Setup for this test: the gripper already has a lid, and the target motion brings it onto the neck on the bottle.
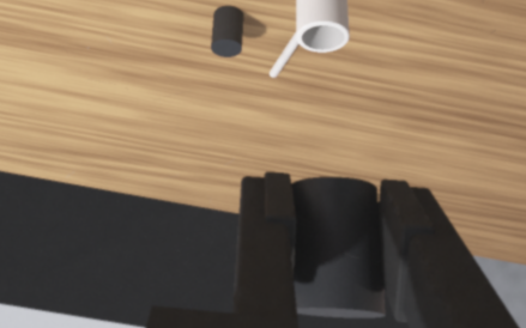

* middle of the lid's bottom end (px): (332, 187)
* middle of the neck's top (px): (322, 37)
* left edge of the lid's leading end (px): (288, 186)
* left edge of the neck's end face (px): (296, 38)
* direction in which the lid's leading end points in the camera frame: [0.07, -0.91, 0.41]
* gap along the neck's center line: 43.5 mm
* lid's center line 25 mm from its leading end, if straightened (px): (335, 296)
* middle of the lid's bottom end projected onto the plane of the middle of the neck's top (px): (327, 36)
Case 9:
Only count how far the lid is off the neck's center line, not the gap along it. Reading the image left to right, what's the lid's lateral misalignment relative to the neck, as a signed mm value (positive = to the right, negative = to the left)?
+1.2 mm
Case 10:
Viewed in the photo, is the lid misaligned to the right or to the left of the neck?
Right
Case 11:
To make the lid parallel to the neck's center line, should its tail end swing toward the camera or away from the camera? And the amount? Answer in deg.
toward, 10°
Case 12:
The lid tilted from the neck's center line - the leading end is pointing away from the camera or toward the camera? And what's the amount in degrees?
toward, 10°
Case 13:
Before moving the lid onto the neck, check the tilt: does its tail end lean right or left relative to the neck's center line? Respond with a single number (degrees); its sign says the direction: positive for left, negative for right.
0
